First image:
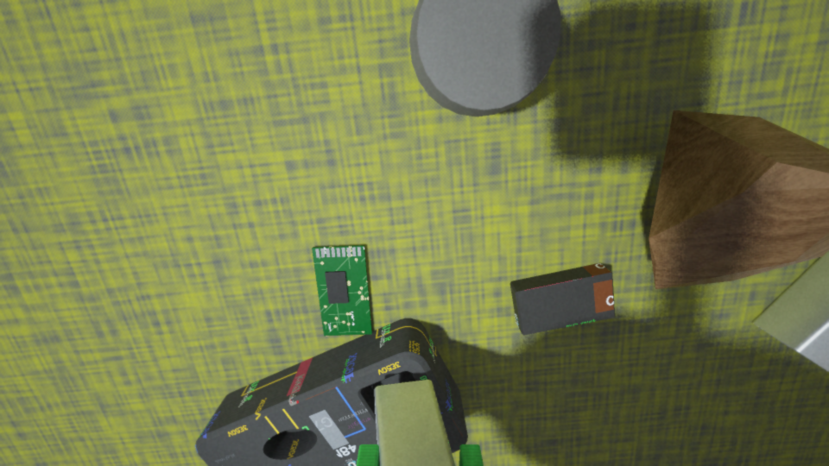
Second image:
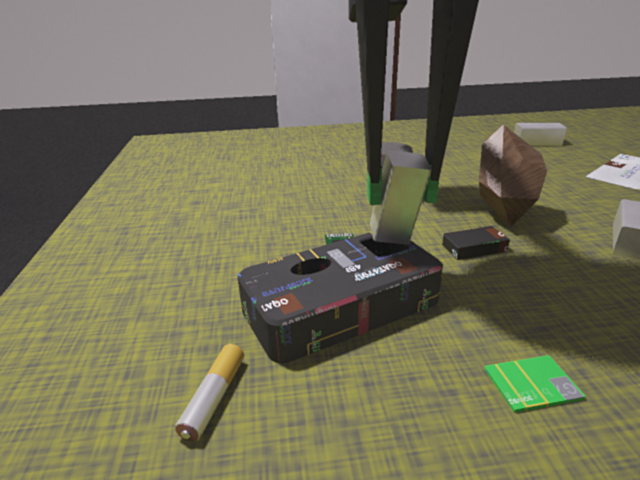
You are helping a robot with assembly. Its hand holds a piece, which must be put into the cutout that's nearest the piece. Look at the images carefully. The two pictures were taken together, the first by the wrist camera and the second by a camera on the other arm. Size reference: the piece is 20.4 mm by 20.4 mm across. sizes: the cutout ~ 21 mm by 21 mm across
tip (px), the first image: [403, 404]
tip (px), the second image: [389, 232]
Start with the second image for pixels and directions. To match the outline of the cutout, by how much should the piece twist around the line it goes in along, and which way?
Anticlockwise, 26°.
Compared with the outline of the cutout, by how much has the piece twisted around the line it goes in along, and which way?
Clockwise, 26°.
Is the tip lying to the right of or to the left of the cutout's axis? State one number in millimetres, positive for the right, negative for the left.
2.2
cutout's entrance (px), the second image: [384, 243]
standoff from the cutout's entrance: 5.0 mm
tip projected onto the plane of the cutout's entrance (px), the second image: [388, 240]
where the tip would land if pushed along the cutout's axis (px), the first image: [404, 394]
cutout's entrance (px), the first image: [396, 402]
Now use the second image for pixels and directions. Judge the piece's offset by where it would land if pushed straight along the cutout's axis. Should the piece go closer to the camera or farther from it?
Closer
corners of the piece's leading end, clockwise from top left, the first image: [374, 386], [432, 379], [431, 421], [376, 428]
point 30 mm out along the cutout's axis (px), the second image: [387, 195]
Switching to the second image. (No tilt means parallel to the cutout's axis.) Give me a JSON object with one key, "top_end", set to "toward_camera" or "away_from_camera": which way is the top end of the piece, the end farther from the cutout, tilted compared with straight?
{"top_end": "toward_camera"}
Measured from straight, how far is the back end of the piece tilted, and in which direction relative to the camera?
2°, toward the camera
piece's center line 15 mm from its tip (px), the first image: [410, 442]
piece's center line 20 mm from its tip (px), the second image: [397, 202]
